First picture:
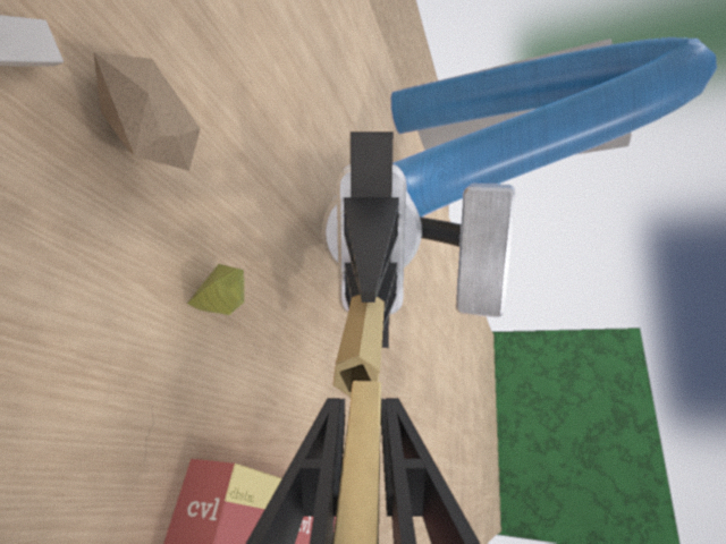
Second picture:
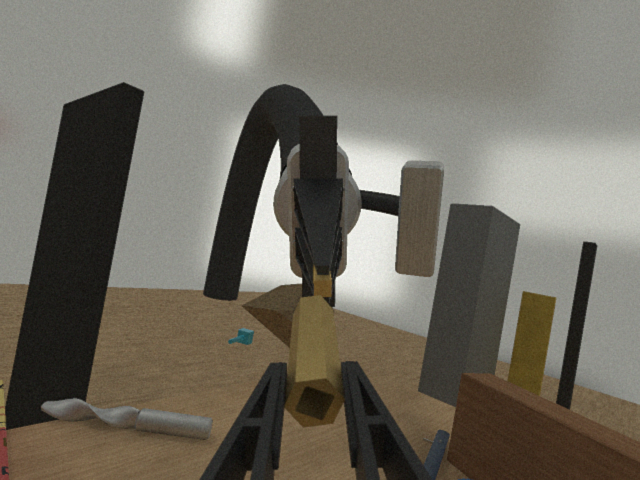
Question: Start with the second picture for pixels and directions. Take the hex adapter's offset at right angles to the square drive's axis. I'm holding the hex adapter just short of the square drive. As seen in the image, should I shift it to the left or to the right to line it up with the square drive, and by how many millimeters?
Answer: To the right, 4 mm
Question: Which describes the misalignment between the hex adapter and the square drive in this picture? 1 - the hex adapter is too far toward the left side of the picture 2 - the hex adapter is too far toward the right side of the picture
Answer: 1
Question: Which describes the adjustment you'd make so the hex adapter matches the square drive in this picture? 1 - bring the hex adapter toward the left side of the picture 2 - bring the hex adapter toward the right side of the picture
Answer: 2
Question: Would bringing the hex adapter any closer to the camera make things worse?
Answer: No
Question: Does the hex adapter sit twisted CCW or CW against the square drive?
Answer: It sits twisted 23° CW.
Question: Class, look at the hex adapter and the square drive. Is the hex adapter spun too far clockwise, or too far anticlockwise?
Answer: clockwise
